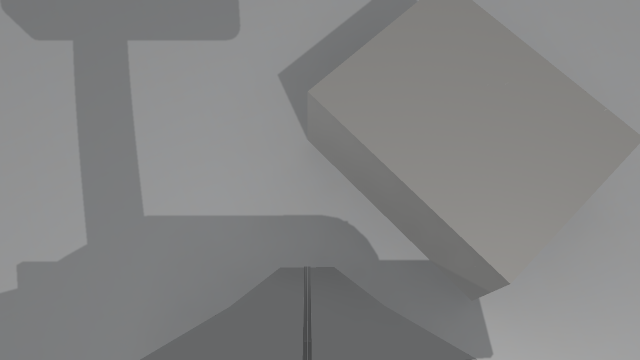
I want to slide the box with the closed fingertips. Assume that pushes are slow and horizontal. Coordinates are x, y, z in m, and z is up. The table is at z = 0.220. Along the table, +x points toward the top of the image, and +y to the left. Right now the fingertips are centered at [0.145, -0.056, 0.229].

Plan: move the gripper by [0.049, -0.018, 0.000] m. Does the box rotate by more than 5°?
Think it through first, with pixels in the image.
The push goes from [307, 289] to [368, 127].
In the image, it goes mostly up.
The center of mass is at [458, 139]. Projected to the push's height, it's at [452, 148].
The push's line passes left of the center of mass.
Pushing up, left of the center of mass, turns it clockwise.
Answer: Yes

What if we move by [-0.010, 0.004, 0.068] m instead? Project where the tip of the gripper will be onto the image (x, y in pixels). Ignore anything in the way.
[277, 289]

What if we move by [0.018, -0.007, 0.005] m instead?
[331, 220]

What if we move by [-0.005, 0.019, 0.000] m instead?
[234, 307]
